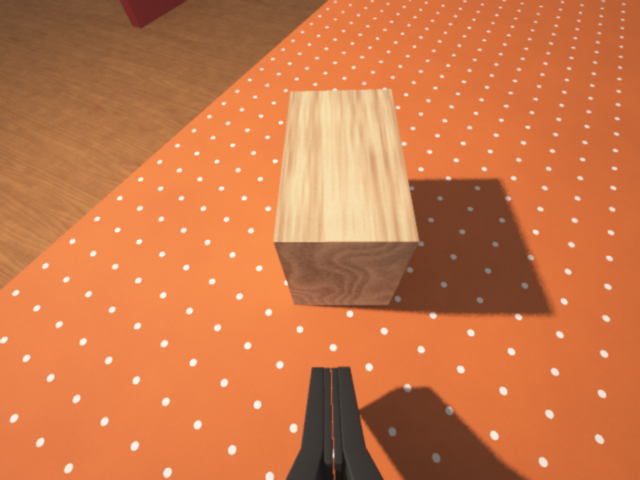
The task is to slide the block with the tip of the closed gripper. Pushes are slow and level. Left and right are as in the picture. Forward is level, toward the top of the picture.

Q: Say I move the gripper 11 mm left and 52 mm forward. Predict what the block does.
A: It slides, and turns clockwise by about 10° (seen from above).

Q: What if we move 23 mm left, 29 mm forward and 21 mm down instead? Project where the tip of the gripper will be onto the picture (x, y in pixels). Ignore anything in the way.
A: [283, 325]

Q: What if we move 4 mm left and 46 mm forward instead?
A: [321, 274]

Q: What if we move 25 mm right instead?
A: [399, 385]

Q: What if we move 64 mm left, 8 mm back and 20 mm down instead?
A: [181, 411]
